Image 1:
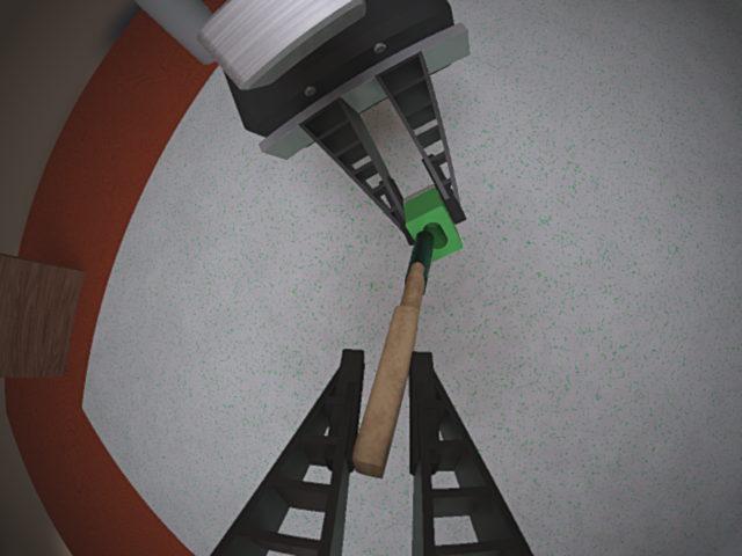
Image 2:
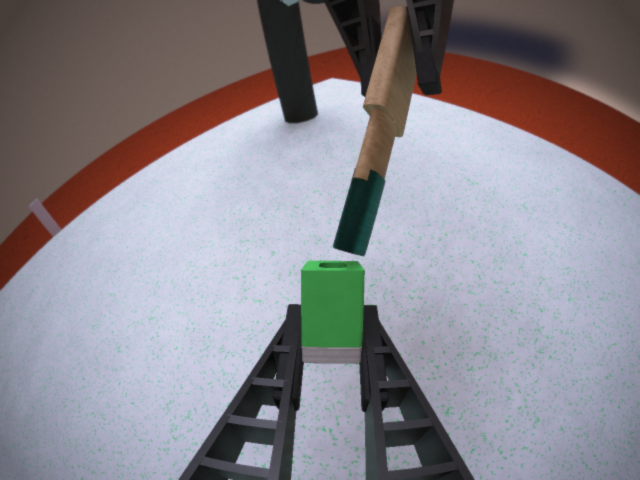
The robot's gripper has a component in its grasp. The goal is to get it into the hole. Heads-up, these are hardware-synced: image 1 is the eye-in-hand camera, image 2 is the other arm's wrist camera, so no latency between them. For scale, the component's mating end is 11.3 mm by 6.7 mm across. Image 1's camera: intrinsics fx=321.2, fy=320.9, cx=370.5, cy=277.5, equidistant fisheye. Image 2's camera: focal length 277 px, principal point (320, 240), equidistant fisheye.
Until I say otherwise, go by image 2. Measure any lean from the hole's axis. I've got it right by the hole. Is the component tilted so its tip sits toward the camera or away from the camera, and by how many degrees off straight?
Tip toward the camera, 3°

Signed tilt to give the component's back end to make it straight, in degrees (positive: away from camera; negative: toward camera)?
-3°

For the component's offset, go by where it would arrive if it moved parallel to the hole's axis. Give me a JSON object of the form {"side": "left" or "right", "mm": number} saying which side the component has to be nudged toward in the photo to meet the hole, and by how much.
{"side": "left", "mm": 4.2}

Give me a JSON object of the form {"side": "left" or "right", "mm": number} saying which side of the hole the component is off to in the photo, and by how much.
{"side": "right", "mm": 4.2}

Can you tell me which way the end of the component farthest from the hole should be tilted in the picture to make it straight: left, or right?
Left

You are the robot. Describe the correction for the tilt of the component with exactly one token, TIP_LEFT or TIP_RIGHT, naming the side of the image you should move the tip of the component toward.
TIP_RIGHT

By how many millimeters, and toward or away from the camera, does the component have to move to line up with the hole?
1.3 mm away from the camera.
